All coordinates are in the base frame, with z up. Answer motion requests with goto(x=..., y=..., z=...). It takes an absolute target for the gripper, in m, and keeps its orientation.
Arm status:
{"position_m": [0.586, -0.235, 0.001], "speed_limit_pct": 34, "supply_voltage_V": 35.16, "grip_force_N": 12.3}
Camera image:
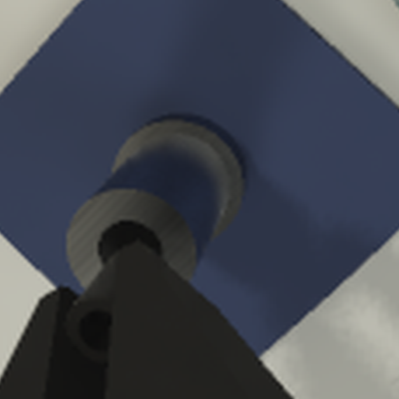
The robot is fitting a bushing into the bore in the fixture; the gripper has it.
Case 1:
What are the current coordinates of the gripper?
[0.586, -0.235, 0.001]
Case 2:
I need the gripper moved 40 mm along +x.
goto(x=0.626, y=-0.235, z=0.001)
